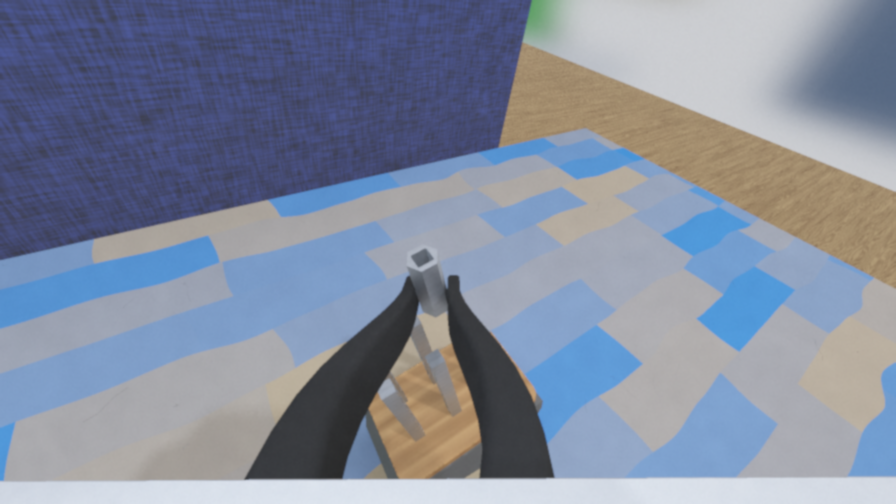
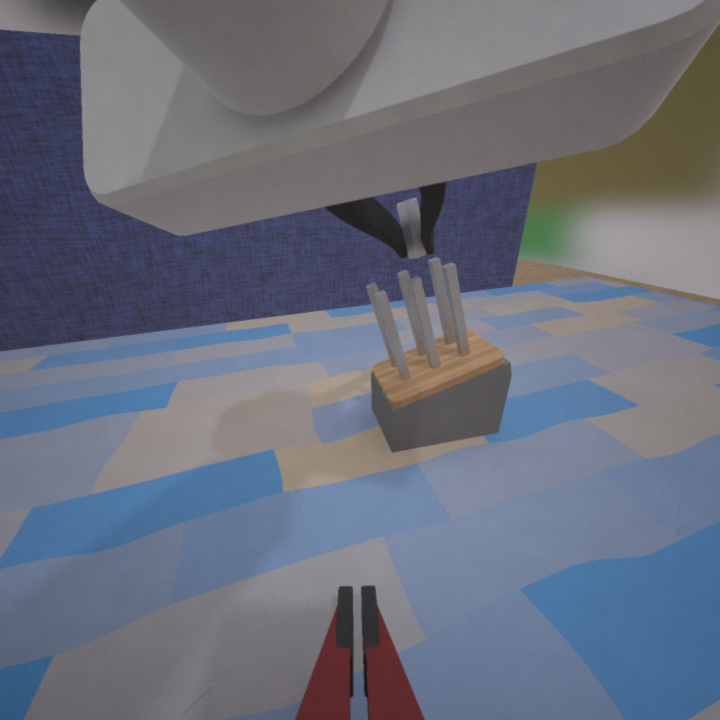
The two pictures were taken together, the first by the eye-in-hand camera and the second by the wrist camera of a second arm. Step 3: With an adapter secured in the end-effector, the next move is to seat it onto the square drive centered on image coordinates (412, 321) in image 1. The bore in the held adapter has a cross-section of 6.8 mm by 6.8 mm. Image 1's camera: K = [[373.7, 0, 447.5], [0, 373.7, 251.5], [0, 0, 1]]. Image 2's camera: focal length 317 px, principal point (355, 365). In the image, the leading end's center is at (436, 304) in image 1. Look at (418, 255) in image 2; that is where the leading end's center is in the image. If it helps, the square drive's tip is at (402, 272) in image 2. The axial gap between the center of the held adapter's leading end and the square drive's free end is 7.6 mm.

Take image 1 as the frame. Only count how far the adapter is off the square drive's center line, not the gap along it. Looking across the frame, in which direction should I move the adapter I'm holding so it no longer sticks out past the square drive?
To the left.
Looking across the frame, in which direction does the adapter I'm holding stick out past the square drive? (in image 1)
To the right.
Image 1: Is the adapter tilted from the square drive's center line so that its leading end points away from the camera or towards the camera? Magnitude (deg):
0.0°
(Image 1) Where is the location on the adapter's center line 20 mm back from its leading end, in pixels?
(428, 277)
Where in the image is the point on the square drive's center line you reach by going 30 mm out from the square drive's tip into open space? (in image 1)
(395, 282)
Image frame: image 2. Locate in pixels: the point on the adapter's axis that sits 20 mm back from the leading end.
(411, 223)
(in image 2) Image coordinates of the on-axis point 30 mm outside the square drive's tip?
(390, 226)
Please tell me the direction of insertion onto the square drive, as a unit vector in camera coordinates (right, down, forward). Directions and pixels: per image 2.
[0.32, 0.80, 0.50]
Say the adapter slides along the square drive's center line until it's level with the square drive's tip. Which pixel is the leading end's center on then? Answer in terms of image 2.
(420, 266)
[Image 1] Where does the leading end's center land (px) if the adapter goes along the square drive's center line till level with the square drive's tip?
(438, 313)
